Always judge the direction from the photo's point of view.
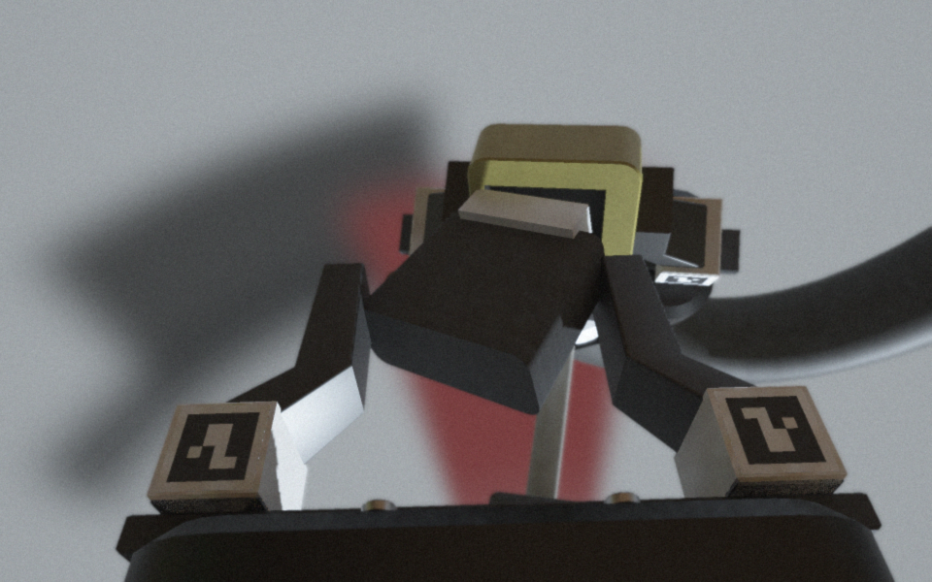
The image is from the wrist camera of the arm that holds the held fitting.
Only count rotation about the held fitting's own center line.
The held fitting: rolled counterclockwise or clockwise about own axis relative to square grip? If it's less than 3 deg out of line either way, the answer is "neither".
Counterclockwise
